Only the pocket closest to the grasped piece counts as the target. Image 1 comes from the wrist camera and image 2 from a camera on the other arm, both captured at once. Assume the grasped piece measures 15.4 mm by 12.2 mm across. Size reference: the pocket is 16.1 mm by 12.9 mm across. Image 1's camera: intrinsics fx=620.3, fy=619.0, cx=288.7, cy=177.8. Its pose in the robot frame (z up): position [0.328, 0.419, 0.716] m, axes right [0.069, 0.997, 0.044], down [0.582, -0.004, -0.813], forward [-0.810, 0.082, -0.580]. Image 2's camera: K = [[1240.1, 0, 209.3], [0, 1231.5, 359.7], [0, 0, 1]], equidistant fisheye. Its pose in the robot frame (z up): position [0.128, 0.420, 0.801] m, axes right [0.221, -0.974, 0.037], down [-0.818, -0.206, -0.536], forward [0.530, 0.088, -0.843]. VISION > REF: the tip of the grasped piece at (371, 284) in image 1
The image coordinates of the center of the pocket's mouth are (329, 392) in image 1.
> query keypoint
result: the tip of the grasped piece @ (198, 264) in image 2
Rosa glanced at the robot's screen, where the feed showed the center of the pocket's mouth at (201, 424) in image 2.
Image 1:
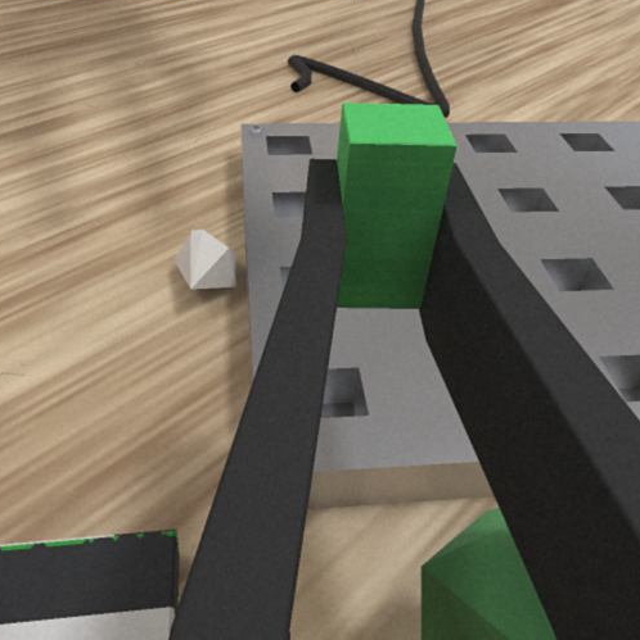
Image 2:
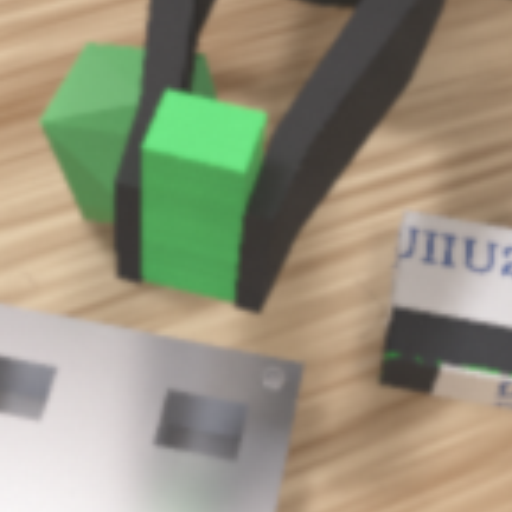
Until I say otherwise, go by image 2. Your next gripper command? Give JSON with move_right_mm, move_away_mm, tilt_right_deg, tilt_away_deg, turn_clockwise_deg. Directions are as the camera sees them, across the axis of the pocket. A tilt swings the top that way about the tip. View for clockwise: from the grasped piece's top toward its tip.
{"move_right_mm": 2.2, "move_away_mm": -7.3, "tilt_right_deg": 0, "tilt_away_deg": 1, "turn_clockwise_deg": -4}
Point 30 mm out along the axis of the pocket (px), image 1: (341, 300)
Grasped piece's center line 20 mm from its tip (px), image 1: (385, 195)
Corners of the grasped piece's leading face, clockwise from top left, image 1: (326, 261), (407, 262), (419, 310), (331, 308)
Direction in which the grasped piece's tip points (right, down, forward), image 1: [-0.04, 0.82, 0.57]
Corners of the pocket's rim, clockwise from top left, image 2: (167, 388), (249, 404), (236, 461), (152, 445)
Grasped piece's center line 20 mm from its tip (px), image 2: (202, 188)
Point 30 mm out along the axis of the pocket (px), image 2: (207, 338)
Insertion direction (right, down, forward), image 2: [-0.04, 0.54, 0.84]
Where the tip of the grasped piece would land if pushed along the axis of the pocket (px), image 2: (192, 391)
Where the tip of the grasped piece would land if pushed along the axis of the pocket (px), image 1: (348, 418)
